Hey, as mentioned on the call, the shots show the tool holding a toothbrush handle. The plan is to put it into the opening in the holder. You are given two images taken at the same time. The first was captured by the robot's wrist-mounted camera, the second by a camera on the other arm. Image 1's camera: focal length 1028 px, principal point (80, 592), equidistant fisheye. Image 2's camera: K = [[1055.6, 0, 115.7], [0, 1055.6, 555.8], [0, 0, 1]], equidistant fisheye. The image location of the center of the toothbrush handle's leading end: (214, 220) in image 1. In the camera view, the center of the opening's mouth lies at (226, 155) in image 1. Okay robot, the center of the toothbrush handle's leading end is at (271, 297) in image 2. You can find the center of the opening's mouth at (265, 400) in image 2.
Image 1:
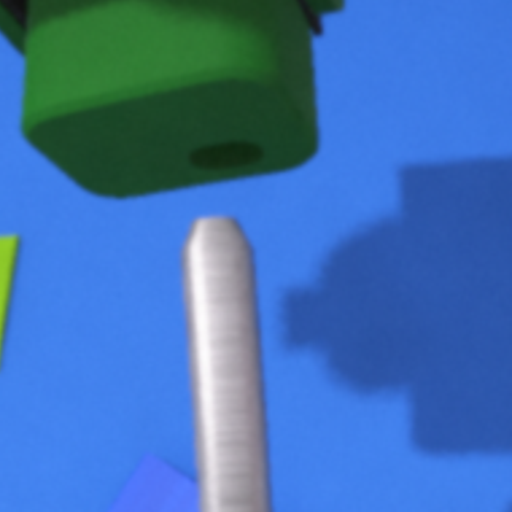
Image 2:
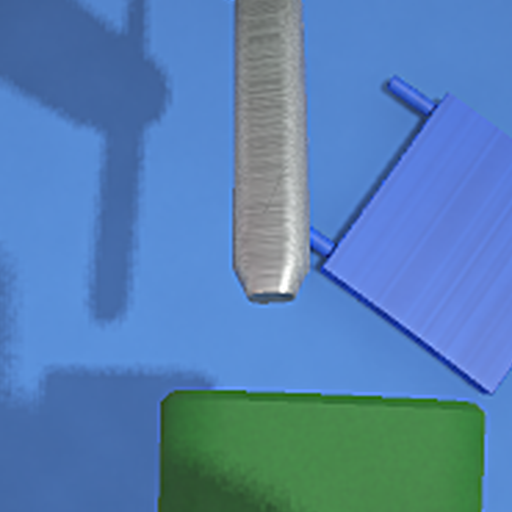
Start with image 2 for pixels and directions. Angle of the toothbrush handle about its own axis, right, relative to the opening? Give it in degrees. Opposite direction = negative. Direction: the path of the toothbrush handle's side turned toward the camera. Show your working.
Across its leading end, its midline runs from (248, 299) to (294, 296)
Matched to the opening, that would run from (247, 296) to (295, 299)
So it's rolled about 19° left
Answer: -19

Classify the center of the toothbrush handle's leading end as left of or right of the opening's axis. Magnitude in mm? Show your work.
Leading end at (271, 297), opening at (265, 400)
Gap along the axis ≈ 11.7 mm
Pushed straight in, it lands at (269, 398)
Its miss has a component of 4.0 px right
Scale that way ≈ 8.57 px/mm
Offset = 4.0 / 8.57 = 0.5 mm
Answer: Right, 0.5 mm

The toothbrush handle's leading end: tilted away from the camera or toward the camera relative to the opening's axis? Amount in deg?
Toward, 14 degrees

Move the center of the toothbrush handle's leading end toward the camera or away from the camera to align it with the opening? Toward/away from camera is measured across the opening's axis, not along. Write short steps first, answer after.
Image 2: leading end at (271, 297), opening at (265, 400)
Image 1: leading end at (214, 220), opening at (226, 155)
Let g be the gap along the axis, d the offset away from image 2's camera, and s the offset to the right in image 2
s ≈ 0.5 mm
In image 2 it looks 11.9 mm out along the axis: 1.0 g - 0.05 d = 11.9
In image 1 it looks 8.1 mm out along the axis: 0.87 g + 0.47 d + 0.13 s = 8.1
Solving: g = 11.7 mm, d = -4.5 mm
Answer: Away
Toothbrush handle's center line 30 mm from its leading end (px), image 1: (232, 459)
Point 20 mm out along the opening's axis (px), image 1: (228, 293)
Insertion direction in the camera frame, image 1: [0.03, -1.00, 0.08]
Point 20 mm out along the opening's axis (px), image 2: (268, 235)
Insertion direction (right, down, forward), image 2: [-0.02, 0.99, 0.10]
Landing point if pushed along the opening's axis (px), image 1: (213, 140)
